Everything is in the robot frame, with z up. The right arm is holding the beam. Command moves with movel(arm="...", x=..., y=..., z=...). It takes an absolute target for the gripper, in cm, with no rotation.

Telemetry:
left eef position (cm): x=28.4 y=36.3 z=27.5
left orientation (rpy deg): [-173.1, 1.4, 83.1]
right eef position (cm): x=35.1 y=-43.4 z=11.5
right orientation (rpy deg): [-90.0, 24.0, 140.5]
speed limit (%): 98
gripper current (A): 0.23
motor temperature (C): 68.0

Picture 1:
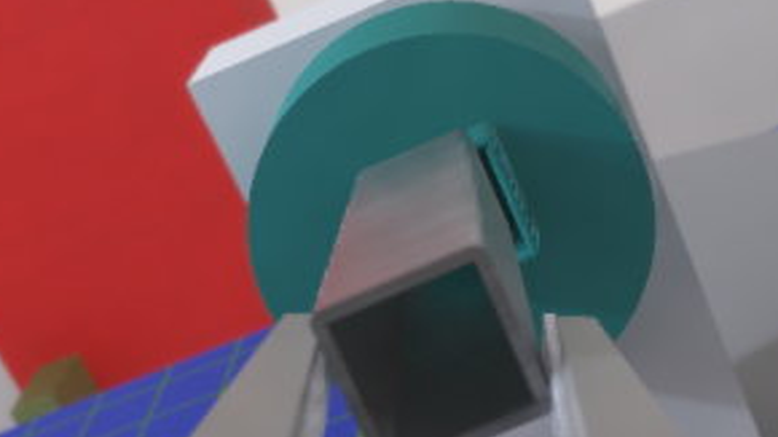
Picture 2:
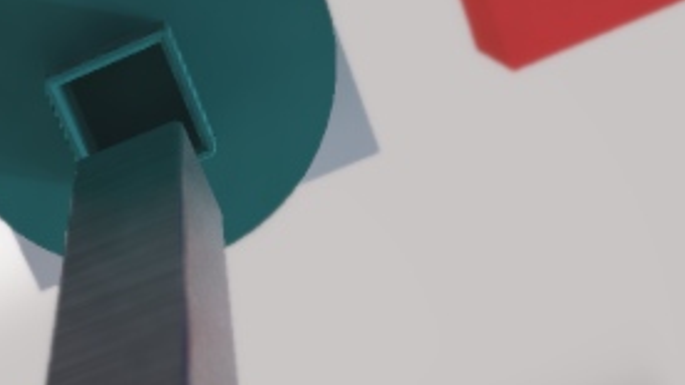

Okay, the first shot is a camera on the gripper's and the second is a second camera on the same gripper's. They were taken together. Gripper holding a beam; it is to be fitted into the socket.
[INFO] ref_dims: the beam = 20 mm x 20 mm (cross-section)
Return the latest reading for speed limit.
98%
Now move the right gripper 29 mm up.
movel(arm="right", x=35.1, y=-43.4, z=14.4)
